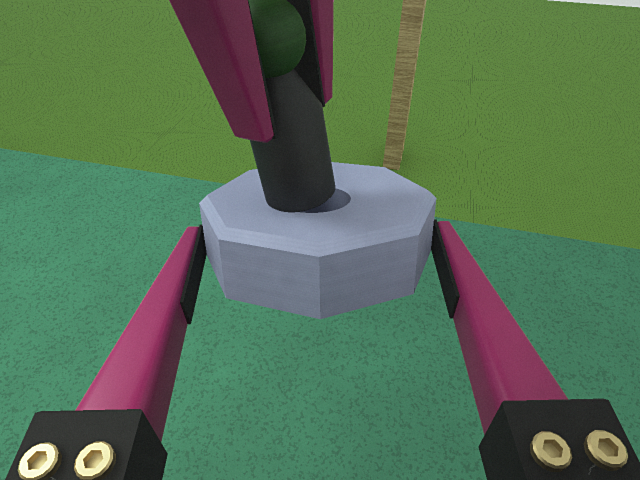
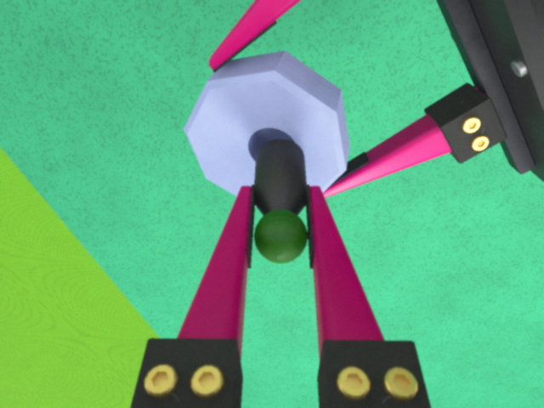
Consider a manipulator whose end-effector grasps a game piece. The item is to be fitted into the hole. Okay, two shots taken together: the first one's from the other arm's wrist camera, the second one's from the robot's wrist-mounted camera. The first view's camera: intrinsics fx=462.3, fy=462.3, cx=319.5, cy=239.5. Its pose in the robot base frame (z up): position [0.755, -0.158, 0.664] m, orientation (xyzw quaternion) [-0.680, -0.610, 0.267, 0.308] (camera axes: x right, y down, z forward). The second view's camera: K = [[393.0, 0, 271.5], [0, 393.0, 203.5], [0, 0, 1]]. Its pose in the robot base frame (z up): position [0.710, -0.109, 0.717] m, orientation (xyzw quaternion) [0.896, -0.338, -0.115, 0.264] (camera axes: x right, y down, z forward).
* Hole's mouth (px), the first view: (314, 198)
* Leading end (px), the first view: (300, 193)
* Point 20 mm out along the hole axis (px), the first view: (311, 109)
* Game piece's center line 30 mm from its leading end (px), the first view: (271, 56)
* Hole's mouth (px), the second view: (272, 150)
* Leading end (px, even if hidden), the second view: (280, 157)
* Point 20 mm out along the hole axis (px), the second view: (257, 189)
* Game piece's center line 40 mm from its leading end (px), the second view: (280, 256)
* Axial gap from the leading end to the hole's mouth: 1.7 mm
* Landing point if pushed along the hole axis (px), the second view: (281, 154)
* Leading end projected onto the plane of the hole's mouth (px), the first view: (301, 201)

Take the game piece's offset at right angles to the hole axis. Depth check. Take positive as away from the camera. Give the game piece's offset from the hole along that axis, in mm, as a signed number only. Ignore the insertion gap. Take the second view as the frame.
+0.6

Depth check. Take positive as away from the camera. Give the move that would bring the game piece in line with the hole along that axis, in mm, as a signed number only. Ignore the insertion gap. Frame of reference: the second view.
-0.6

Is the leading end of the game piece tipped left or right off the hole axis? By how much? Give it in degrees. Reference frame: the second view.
Left, 12 degrees

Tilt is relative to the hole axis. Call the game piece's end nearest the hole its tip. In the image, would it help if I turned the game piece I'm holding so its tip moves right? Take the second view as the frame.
Yes

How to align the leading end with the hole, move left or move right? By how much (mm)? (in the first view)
Right, 3.0 mm

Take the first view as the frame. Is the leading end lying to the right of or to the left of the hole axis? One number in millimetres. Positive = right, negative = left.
-3.0
